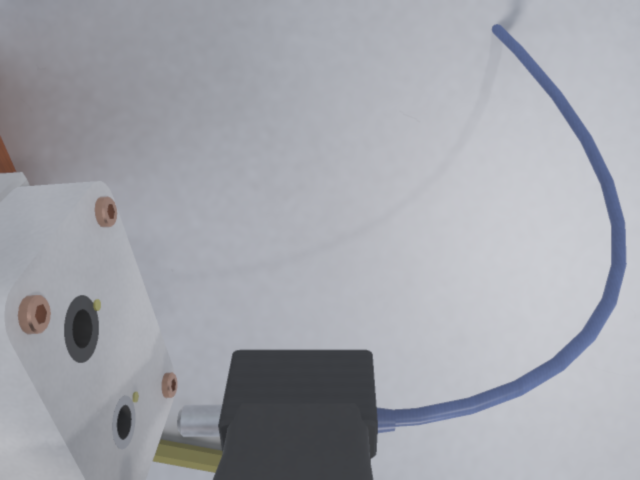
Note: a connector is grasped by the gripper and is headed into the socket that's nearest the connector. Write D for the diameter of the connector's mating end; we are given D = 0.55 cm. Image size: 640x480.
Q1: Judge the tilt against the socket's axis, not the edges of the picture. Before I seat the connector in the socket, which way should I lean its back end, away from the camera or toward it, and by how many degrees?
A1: Toward the camera, by 6 degrees.

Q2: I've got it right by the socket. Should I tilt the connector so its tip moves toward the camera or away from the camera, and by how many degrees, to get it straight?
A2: Tip away from the camera, 6°

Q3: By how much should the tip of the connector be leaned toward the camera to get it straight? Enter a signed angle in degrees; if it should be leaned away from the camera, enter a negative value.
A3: -6°
